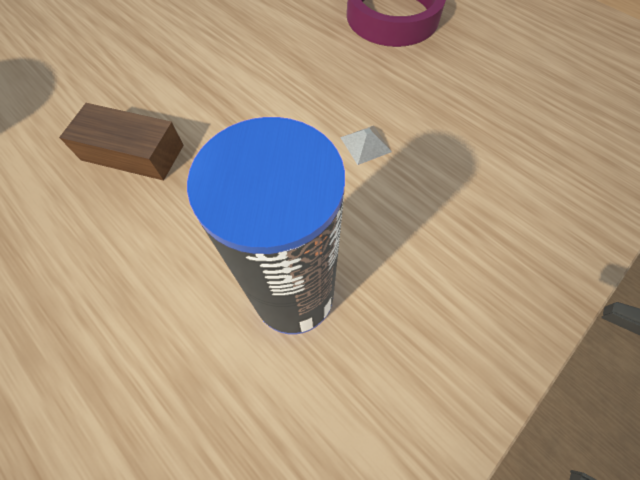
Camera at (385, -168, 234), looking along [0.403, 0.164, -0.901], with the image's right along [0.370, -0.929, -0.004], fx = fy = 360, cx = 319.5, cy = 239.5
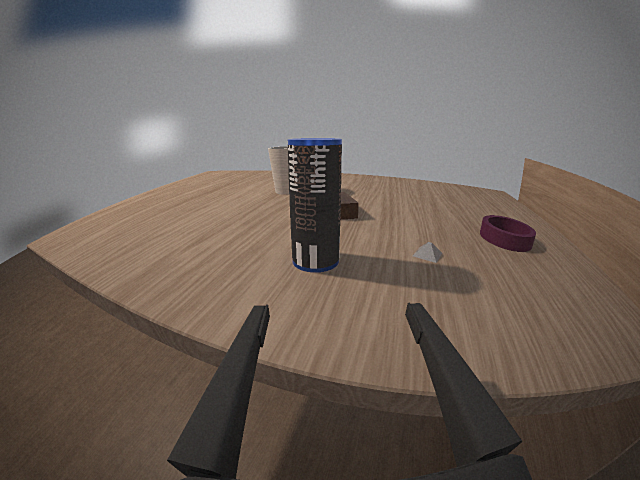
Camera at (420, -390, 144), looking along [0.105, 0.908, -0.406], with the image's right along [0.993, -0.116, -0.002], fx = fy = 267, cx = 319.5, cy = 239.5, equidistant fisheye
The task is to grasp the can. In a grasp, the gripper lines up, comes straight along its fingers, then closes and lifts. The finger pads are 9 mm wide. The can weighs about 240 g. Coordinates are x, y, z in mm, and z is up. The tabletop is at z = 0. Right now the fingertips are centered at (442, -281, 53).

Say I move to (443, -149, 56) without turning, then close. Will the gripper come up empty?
Yes
